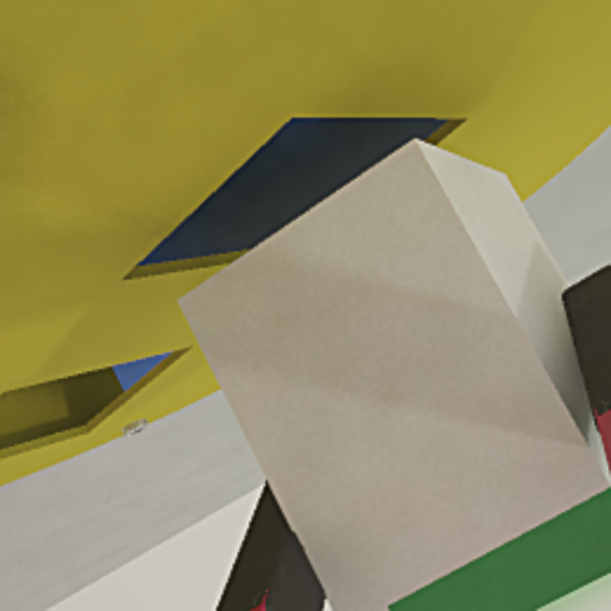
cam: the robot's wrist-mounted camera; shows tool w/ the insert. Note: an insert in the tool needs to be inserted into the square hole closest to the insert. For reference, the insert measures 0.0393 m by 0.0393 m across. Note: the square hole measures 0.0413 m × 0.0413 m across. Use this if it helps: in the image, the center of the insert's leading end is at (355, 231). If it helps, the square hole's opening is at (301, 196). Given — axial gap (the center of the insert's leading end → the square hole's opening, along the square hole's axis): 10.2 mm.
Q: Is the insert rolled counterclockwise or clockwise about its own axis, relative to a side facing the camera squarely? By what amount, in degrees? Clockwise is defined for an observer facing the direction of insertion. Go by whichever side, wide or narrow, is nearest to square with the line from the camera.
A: Counterclockwise, 20°
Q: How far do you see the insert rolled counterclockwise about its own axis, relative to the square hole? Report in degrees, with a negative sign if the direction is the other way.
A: -16
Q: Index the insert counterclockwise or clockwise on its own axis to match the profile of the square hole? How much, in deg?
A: Counterclockwise, 16°
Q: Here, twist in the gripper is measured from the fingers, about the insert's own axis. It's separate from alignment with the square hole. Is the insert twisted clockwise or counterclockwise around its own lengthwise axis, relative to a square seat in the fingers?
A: Counterclockwise
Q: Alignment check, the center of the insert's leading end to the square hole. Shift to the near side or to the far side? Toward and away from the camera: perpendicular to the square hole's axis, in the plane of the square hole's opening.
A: Far side
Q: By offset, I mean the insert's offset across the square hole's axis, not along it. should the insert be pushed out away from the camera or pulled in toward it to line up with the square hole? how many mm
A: pushed out away from the camera, 5 mm
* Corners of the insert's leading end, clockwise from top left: (177, 300), (414, 138), (505, 174), (313, 299)
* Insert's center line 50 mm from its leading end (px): (523, 541)
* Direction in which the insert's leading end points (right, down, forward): [-0.48, -0.86, 0.17]
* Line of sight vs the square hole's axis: 71°
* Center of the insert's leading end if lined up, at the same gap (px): (332, 253)
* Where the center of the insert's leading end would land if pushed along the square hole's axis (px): (324, 172)
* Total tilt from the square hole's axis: 0°
